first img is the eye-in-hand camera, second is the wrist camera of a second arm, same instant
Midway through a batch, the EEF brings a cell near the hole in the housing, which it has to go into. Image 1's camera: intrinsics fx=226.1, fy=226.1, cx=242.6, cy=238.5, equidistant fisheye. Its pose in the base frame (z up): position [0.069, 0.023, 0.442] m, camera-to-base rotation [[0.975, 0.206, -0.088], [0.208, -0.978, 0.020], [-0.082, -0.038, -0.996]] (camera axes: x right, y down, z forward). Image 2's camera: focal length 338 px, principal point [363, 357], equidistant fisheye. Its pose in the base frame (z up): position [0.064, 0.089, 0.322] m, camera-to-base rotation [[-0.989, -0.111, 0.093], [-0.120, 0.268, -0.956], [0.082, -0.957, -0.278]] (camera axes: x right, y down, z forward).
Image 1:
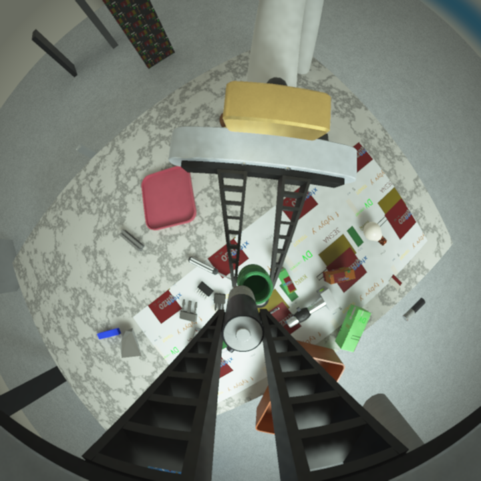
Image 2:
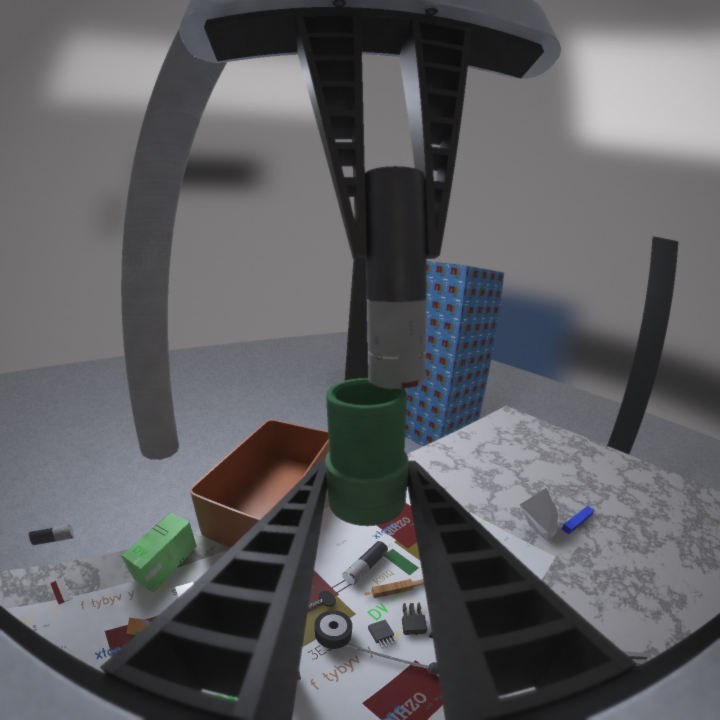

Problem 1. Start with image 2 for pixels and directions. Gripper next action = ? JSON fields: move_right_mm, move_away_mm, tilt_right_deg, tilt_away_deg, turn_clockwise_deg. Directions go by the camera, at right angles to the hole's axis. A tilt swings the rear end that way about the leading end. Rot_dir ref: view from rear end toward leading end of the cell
{"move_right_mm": -9.5, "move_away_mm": -8.3, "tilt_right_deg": 1, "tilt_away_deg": -1, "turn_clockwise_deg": 0}
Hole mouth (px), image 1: [255, 288]
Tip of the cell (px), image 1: [240, 297]
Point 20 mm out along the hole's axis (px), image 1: [258, 294]
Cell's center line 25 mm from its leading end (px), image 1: [241, 308]
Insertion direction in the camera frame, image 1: [-0.01, 0.03, 1.00]
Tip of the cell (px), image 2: [396, 379]
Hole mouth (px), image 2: [366, 391]
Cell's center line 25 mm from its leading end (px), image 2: [396, 302]
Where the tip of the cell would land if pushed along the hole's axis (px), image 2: [396, 382]
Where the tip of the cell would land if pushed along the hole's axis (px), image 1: [240, 297]
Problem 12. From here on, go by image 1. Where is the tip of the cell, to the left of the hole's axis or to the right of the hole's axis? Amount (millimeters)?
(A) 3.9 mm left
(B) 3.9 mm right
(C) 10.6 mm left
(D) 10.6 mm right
C
